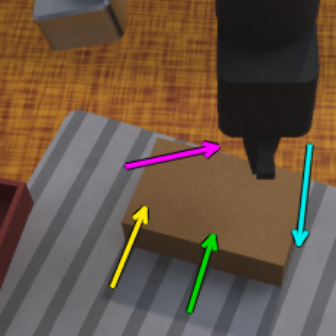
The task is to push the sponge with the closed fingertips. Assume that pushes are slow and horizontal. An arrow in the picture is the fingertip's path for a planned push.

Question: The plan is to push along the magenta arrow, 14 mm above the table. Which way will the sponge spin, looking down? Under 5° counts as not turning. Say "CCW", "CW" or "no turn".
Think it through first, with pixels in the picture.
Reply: The push goes from (127, 166) to (216, 147).
In the picture, it goes mostly right.
The center of mass is at (217, 210).
The push's line passes above the center of mass.
Pushing right, above the center of mass, turns it clockwise.
Answer: CW
